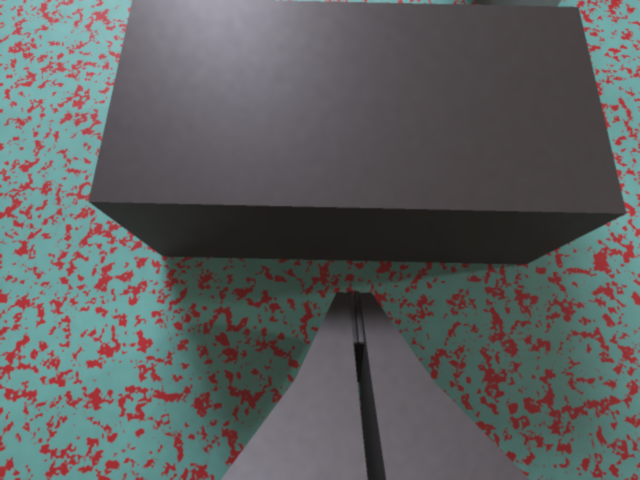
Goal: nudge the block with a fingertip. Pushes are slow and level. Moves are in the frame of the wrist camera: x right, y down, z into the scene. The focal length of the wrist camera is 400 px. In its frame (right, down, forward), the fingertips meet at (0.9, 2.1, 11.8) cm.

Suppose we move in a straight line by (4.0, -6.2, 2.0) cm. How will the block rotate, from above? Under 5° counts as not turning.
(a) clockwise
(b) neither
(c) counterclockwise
c

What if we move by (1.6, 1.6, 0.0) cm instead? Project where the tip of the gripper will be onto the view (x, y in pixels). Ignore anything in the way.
(405, 363)
